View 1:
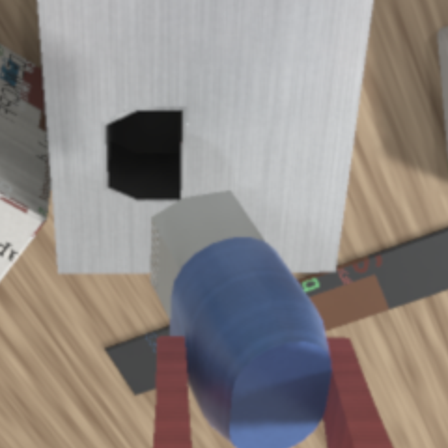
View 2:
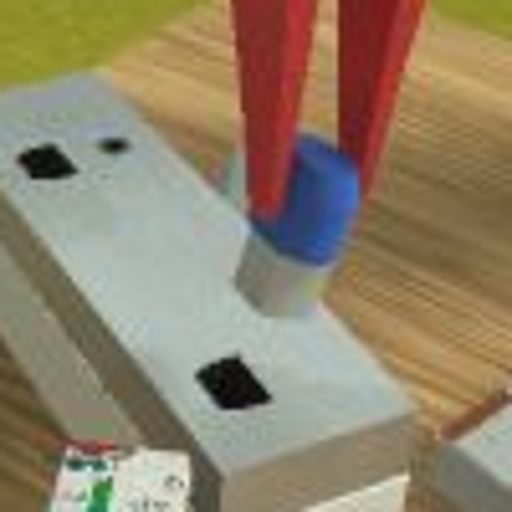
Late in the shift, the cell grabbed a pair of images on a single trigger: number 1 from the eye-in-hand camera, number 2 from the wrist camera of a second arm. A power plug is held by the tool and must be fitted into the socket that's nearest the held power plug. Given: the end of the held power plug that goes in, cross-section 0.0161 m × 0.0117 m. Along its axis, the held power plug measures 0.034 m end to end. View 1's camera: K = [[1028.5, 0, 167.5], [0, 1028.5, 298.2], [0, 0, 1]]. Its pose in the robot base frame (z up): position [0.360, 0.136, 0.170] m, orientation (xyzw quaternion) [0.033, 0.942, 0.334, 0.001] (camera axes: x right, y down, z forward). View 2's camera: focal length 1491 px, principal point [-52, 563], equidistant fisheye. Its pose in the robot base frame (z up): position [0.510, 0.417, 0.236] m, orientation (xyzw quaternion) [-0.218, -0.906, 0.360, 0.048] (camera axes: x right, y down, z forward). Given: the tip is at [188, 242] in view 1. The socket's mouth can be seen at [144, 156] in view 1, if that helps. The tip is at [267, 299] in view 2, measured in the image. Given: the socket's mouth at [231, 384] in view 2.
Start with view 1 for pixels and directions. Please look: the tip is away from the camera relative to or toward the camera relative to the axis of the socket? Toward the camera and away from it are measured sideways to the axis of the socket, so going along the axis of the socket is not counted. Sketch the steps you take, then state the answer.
View 1: tip at [188, 242], socket at [144, 156]
View 2: tip at [267, 299], socket at [231, 384]
Let g be the gap along the axis, d the offset away from view 1's camera, and s the offset to the right in view 1
s ≈ 6.3 mm
In view 1 it looks 12.3 mm out along the axis: 0.52 g + 0.86 d - 0.03 s = 12.3
In view 2 it looks 18.0 mm out along the axis: 0.76 g - 0.54 d + 0.37 s = 18.0
Solving: g = 21.6 mm, d = 1.4 mm
=> away

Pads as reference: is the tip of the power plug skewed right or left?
left
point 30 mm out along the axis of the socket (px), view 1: [144, 270]
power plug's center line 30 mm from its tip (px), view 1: [267, 378]
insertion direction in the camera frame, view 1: [-0.02, -0.63, 0.78]
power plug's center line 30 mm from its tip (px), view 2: [314, 172]
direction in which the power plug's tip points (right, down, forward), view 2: [-0.20, 0.74, 0.64]
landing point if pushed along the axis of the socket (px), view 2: [260, 379]
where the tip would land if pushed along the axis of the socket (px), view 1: [184, 163]

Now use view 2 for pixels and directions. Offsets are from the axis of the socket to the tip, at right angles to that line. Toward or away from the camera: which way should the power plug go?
Toward the camera

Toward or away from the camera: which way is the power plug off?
Away from the camera

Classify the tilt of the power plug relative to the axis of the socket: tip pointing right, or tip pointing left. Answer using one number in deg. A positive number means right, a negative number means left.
-14

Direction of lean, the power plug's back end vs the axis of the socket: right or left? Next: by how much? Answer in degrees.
right, 14°
